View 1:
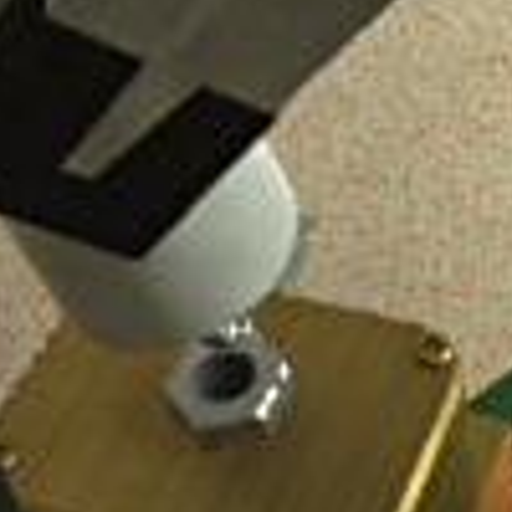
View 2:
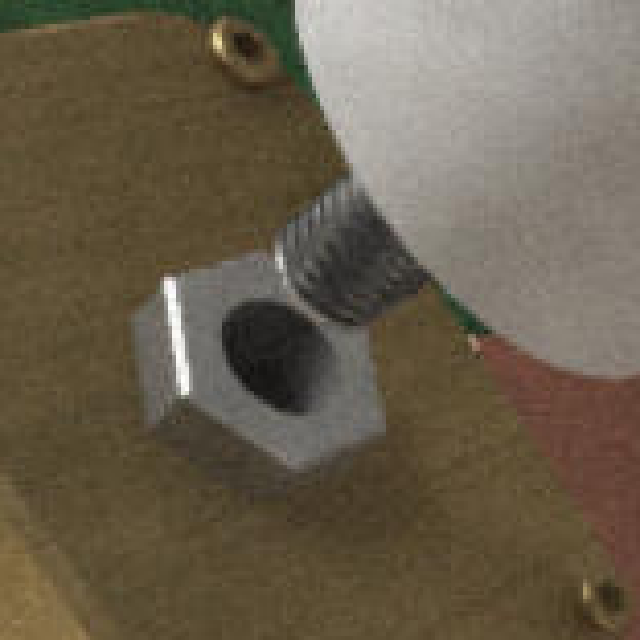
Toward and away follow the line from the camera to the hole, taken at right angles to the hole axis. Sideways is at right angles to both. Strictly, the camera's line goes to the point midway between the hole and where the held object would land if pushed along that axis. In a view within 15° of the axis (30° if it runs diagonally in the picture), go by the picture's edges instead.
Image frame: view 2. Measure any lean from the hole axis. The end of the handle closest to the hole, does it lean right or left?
It leans left.
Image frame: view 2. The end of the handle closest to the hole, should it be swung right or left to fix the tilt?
It should be swung right.
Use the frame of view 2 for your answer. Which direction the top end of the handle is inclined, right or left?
It is inclined to the right.
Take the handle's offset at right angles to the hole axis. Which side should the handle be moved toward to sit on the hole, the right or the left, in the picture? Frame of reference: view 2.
right
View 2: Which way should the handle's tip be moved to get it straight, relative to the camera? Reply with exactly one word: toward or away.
away
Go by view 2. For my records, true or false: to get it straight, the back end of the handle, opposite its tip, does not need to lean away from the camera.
True
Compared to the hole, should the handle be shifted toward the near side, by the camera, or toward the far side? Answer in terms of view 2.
Toward the far side, 1.1 mm.
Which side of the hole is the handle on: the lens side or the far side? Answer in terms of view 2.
the lens side
